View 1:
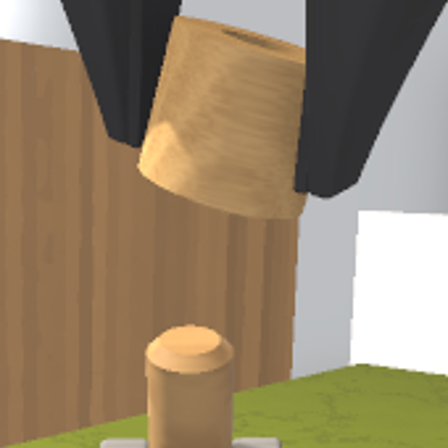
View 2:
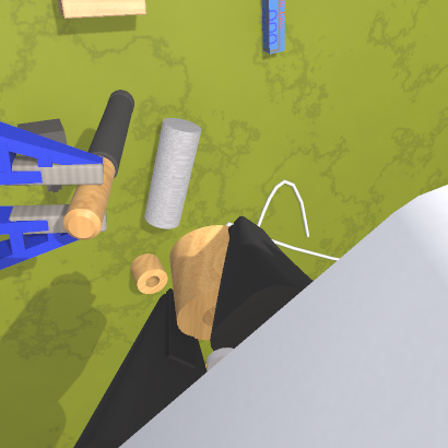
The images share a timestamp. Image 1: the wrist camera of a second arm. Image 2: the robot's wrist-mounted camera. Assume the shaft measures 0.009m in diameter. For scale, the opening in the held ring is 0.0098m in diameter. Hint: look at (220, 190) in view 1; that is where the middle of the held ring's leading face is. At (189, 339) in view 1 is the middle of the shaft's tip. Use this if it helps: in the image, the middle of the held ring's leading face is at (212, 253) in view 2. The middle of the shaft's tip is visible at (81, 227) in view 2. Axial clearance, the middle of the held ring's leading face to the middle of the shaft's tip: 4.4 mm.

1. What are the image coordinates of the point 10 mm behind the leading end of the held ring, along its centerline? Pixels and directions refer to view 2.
(218, 286)

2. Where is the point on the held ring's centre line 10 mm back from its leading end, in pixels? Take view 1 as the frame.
(242, 111)

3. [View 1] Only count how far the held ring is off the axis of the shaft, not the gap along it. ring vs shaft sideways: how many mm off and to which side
3.4 mm, right

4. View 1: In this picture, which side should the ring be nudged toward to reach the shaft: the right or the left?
It should be nudged toward the left.

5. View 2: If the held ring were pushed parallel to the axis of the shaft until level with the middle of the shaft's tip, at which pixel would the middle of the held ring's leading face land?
(211, 244)

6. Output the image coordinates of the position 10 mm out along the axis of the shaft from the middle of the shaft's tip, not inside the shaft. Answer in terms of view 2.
(74, 250)

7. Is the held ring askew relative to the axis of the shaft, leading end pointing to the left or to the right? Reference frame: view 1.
Left

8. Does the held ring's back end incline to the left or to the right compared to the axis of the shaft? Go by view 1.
Right

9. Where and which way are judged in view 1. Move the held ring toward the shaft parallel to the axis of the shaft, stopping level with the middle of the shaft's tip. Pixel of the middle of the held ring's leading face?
(220, 223)

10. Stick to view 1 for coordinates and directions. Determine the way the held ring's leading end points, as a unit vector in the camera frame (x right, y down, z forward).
[-0.26, 0.87, 0.41]

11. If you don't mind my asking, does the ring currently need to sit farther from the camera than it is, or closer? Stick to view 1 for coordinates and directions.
closer

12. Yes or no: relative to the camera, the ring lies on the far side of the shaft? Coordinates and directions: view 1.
Yes

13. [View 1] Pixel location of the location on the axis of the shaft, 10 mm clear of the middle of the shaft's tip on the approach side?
(189, 248)

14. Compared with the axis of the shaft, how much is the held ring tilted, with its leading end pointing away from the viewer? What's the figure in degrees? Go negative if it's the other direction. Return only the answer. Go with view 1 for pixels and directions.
-6

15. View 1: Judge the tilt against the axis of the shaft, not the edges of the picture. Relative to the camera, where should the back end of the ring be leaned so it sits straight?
Toward the camera

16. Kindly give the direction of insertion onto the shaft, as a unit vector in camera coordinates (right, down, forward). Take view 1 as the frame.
[0.00, 0.85, 0.52]
